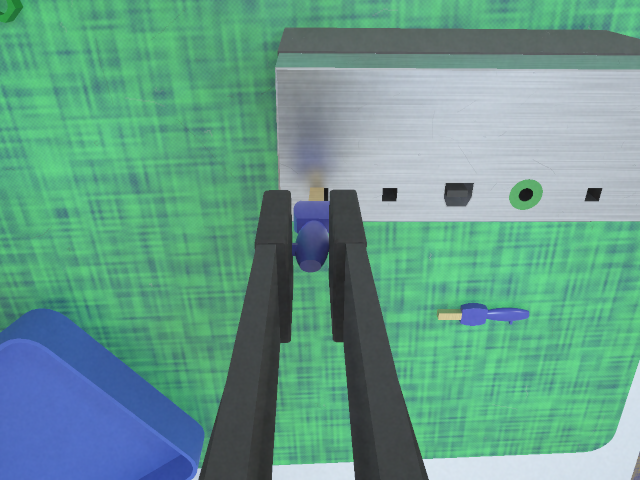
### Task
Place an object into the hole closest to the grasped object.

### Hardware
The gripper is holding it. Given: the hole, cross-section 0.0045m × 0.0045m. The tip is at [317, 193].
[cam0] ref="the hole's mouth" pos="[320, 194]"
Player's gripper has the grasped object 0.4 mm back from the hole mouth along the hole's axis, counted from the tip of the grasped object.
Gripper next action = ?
Tilt the object's rear end 2.4° right and 4.9° to the far side, pivoting on its tip. Shift the object 1 mm right and 1 mm to the far side. Then guide it straight in.
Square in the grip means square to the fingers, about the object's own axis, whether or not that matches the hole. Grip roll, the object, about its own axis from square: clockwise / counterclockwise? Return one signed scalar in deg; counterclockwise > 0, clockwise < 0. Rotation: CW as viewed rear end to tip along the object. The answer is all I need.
-0.1
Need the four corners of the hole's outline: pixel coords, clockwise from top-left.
[313, 187], [328, 187], [328, 201], [313, 201]
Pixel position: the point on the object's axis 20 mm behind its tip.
[314, 217]
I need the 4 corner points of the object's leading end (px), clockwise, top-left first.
[310, 187], [324, 187], [324, 200], [310, 200]
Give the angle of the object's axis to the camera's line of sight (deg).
19.0°
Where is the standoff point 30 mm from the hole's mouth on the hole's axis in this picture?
[323, 242]
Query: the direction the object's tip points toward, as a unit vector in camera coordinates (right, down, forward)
[0.03, -0.40, 0.91]
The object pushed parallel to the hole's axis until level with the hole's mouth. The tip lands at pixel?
[317, 193]
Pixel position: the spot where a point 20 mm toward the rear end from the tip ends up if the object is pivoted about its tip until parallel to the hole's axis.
[318, 223]
